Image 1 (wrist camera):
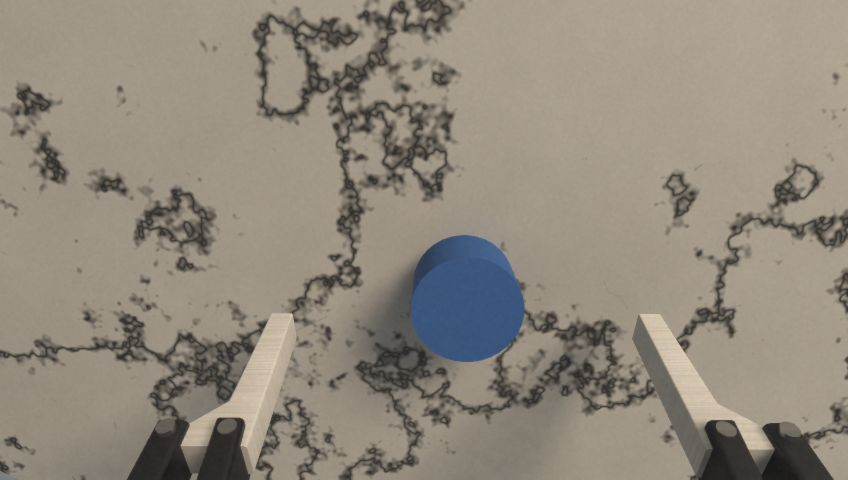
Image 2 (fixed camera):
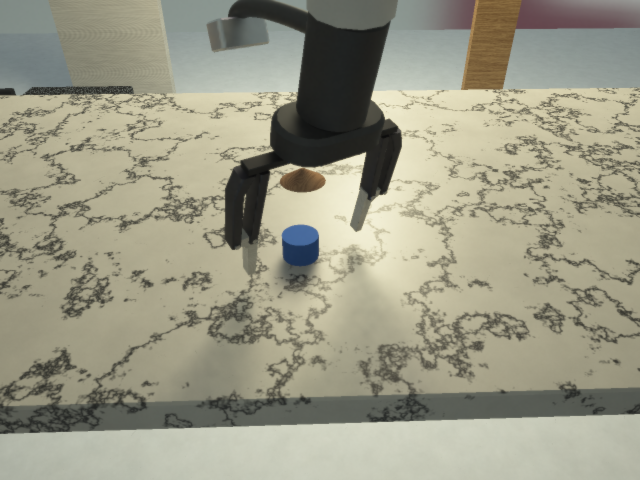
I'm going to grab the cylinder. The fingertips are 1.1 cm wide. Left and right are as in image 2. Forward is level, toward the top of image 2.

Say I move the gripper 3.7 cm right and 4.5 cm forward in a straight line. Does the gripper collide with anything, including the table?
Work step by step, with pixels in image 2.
Path of the gripper's tip: (305, 247) to (343, 220)
Height above the table: 1.5 cm to 1.5 cm
After 4.0 cm, a finger hits the cylinder at (284, 247).
Answer: Yes.
